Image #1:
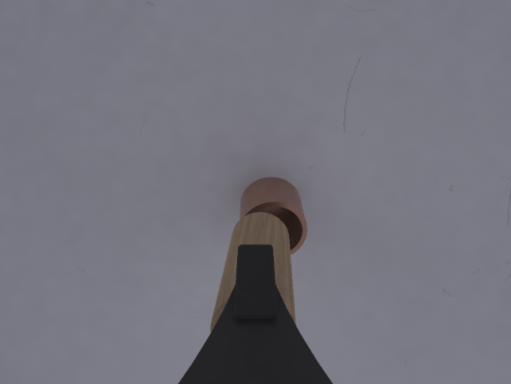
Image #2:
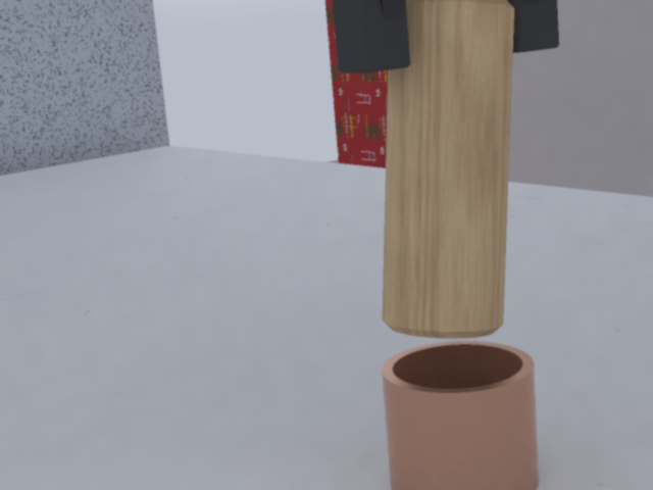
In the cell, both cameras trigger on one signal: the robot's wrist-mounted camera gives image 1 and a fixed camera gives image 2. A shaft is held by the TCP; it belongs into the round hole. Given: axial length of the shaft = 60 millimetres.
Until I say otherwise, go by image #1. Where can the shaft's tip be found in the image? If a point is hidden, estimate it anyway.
[260, 237]

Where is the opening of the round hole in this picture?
[273, 231]

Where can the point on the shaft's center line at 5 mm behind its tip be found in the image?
[260, 242]

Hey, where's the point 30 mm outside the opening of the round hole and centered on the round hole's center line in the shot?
[278, 279]

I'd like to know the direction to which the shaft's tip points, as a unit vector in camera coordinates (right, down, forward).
[0.04, -0.31, 0.95]

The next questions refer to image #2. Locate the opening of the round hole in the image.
[457, 365]

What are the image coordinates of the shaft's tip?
[442, 328]

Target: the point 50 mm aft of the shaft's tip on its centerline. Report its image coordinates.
[450, 56]

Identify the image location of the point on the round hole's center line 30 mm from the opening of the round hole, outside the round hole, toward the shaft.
[447, 204]

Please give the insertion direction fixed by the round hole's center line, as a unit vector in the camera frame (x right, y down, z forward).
[0.08, 0.97, 0.23]

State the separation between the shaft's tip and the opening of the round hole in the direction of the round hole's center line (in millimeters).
5.5 mm

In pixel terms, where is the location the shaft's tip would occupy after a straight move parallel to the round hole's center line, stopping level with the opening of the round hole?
[443, 356]

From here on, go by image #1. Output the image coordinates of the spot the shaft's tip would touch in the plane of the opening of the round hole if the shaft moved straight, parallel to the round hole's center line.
[260, 229]

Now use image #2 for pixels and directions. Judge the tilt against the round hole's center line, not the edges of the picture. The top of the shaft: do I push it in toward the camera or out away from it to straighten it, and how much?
In toward the camera, 7.9 degrees

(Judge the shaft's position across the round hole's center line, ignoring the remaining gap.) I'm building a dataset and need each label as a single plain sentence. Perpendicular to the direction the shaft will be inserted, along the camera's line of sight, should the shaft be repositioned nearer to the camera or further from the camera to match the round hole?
It should be repositioned nearer to the camera.

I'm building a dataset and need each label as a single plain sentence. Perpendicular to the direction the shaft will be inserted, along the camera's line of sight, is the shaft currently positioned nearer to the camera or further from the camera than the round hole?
It is positioned further from the camera.
